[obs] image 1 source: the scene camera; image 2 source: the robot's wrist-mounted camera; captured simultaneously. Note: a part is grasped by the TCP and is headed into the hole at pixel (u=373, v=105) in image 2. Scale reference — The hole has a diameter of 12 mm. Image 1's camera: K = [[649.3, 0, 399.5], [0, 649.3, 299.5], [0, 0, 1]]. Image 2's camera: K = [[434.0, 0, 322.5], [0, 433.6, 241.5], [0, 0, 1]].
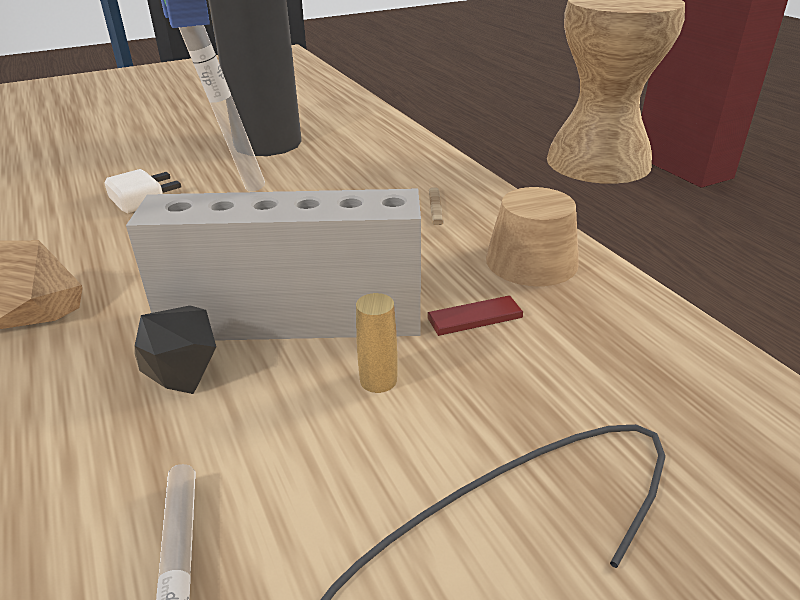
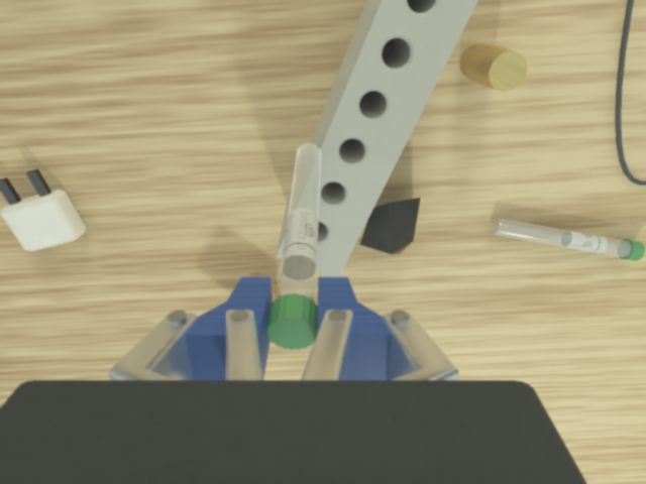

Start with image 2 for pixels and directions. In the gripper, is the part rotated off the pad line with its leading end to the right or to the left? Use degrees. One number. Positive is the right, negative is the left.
1
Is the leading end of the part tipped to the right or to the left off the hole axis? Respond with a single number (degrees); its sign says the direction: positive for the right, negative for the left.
1
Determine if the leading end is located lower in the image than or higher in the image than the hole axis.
lower
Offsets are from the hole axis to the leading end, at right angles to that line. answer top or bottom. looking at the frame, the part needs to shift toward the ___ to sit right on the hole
top
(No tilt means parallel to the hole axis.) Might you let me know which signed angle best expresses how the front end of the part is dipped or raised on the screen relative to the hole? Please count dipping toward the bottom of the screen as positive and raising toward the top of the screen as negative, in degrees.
-12°
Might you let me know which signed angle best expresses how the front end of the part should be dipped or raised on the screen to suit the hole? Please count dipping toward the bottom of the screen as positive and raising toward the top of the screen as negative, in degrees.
+12°
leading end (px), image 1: [255, 186]
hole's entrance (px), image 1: [307, 202]
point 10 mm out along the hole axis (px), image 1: [305, 184]
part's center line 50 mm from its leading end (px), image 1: [220, 99]
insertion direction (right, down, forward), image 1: [0.02, 0.82, 0.57]
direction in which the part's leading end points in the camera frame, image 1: [0.21, 0.76, 0.61]
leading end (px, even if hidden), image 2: [309, 152]
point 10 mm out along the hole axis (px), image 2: [375, 109]
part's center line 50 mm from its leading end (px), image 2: [303, 218]
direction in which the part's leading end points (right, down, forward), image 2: [0.02, -0.64, 0.77]
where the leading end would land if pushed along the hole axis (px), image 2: [309, 152]
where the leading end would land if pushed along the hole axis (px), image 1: [256, 188]
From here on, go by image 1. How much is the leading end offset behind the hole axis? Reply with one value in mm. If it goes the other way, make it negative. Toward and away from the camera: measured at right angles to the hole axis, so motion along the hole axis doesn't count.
23.4
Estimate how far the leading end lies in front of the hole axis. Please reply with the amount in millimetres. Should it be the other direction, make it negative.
-23.4
